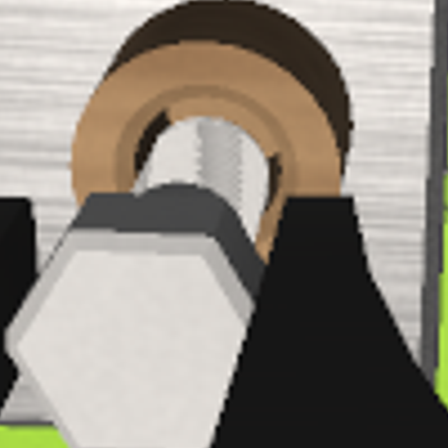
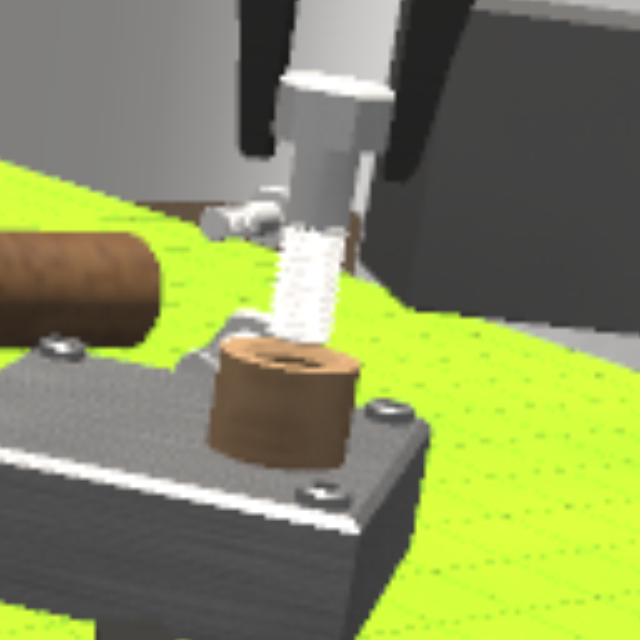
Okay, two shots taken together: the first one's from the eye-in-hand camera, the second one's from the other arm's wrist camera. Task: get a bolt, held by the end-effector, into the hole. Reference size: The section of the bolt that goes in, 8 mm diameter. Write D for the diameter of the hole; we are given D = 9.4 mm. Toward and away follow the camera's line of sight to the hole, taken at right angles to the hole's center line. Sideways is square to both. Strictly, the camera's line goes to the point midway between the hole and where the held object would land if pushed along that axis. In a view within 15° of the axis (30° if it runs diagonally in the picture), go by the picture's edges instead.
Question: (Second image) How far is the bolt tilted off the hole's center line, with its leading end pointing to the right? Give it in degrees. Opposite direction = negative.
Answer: 0
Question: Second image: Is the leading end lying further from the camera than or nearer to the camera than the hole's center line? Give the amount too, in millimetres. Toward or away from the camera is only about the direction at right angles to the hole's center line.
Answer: 0 mm
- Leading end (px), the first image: (209, 174)
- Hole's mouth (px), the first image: (206, 173)
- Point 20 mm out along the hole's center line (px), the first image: (163, 282)
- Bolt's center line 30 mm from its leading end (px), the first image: (140, 352)
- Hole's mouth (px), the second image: (290, 354)
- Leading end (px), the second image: (297, 337)
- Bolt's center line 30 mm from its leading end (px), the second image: (339, 82)
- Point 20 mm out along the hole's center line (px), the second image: (317, 187)
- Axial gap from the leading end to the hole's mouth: 2 mm
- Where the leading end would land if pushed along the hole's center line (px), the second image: (295, 354)
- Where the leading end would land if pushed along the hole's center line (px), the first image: (213, 165)
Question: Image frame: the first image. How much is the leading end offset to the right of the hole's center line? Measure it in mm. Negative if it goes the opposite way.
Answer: 0
